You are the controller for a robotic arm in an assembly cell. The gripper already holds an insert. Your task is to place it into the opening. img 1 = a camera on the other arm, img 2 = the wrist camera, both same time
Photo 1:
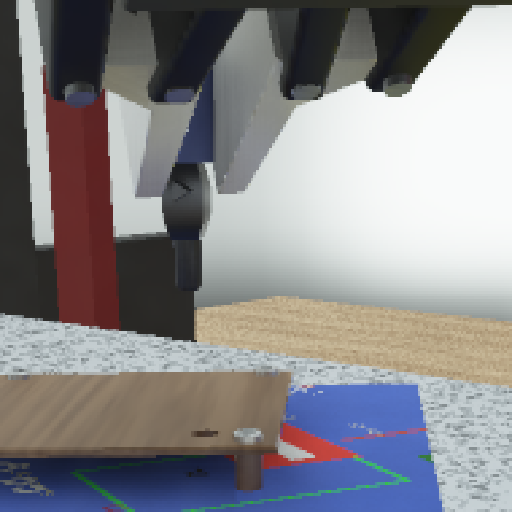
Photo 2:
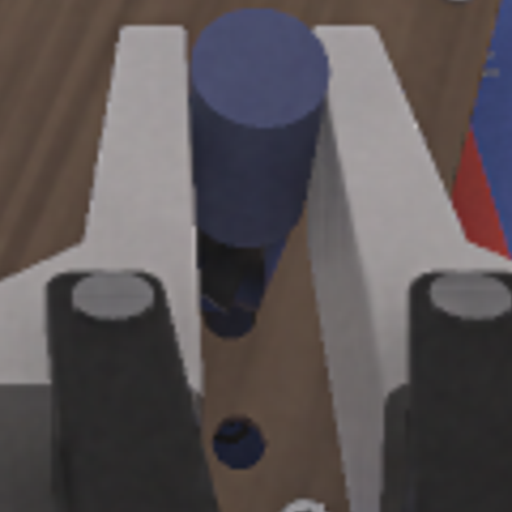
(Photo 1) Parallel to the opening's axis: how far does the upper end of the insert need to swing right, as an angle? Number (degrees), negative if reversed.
-1

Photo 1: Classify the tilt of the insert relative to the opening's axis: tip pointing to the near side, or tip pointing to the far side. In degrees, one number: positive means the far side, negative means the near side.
0

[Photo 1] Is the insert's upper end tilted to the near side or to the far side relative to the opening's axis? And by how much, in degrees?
0°

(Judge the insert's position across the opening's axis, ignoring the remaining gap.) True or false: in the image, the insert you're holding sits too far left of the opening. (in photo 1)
True

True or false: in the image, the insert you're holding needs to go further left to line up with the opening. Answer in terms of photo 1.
False

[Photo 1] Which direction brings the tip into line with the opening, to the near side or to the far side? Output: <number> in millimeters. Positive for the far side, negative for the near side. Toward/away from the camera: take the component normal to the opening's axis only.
1

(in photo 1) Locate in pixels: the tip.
(188, 289)

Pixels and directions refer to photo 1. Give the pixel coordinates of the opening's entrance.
(205, 433)

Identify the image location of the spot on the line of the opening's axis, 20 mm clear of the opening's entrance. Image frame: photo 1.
(201, 325)

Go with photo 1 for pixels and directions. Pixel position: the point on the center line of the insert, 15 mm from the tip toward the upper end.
(187, 204)

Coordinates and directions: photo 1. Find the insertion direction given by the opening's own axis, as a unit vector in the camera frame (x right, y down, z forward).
[0.02, 0.94, 0.33]

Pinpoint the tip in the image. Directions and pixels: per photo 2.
(228, 318)

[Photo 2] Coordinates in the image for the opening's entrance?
(238, 442)

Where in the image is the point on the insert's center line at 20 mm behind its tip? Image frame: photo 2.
(242, 204)

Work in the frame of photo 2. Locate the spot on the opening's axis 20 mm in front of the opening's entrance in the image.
(248, 349)

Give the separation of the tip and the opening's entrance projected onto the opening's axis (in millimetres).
27

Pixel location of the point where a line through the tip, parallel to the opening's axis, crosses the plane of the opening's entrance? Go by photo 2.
(218, 444)

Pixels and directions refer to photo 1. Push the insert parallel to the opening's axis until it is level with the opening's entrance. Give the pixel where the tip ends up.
(195, 434)
